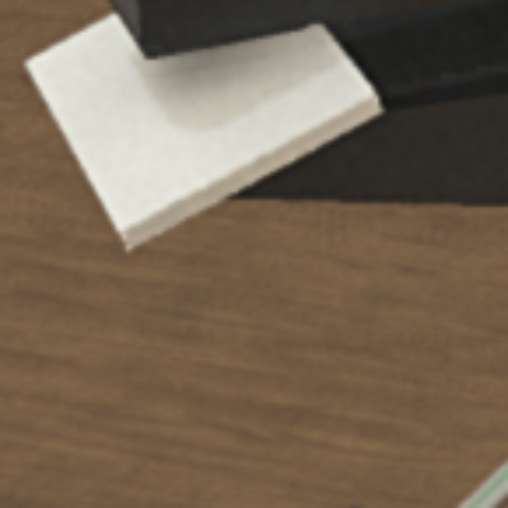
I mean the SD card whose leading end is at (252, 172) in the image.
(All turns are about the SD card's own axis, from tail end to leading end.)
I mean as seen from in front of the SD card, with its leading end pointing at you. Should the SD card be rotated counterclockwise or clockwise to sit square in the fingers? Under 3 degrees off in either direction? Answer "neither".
clockwise

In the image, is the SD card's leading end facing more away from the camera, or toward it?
toward
